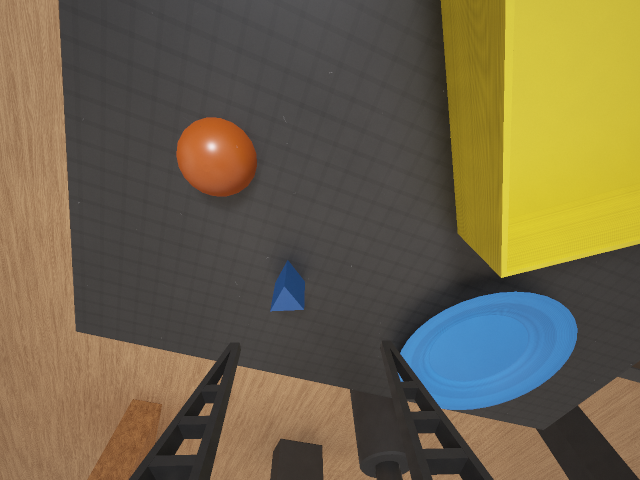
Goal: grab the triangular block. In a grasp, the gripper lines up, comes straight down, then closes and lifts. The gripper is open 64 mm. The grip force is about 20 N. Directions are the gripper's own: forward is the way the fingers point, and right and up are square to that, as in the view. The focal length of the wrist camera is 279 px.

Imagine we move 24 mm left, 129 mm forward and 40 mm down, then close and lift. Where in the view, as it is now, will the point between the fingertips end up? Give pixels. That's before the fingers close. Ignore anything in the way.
(285, 261)

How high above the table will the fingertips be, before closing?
18 mm

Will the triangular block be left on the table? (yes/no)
yes
